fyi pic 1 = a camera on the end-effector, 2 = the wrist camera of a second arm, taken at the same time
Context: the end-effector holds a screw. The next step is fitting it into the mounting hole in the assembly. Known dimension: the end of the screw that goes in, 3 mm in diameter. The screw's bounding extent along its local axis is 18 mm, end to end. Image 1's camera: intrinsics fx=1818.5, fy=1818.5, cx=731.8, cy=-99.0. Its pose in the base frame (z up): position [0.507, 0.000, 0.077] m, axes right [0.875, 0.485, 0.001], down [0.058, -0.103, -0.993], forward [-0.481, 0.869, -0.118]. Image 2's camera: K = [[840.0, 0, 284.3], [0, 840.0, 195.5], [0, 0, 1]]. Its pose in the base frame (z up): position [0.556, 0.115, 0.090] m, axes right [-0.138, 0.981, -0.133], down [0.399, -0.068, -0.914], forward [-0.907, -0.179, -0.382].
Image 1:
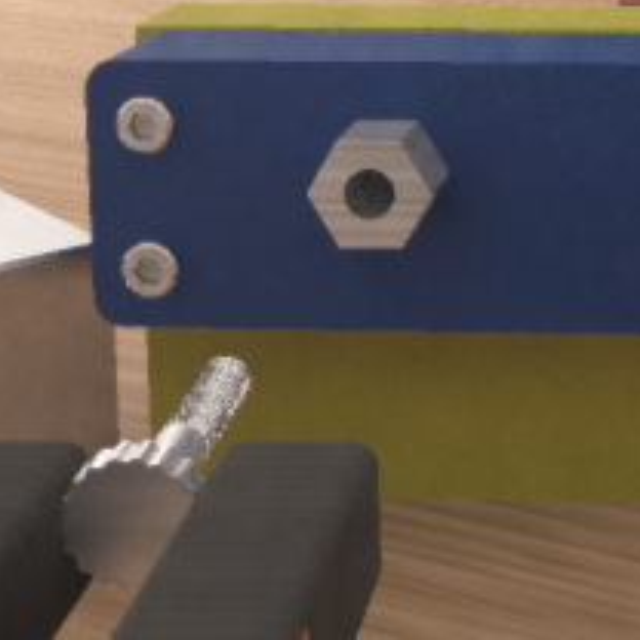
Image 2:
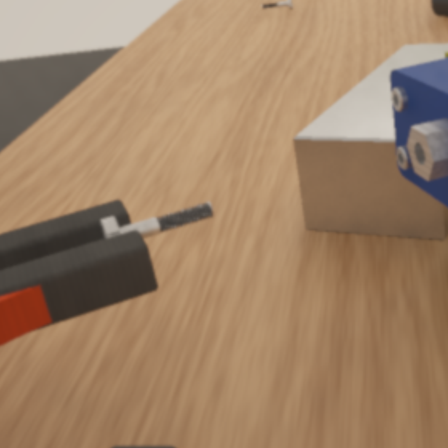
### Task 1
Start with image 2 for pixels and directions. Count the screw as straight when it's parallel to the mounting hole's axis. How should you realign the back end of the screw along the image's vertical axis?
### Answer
Tilt it up
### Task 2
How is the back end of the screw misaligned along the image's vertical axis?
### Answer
Tilted down
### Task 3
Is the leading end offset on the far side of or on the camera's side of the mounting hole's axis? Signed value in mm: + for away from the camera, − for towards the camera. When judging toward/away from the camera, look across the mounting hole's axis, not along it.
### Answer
-1
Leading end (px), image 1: (227, 378)
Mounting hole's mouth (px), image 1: (369, 194)
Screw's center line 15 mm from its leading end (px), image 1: (148, 497)
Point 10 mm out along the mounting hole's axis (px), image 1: (338, 230)
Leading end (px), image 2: (211, 209)
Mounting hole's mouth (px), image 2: (419, 153)
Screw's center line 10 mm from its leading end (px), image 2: (154, 226)
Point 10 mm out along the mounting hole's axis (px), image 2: (369, 166)
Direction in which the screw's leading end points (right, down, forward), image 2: [0.92, -0.28, 0.27]
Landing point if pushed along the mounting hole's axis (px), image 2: (422, 155)
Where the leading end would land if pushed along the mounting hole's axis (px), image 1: (379, 195)
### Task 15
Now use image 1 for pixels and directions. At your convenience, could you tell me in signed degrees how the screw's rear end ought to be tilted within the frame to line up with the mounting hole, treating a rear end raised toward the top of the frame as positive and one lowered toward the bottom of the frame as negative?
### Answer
+2.0°
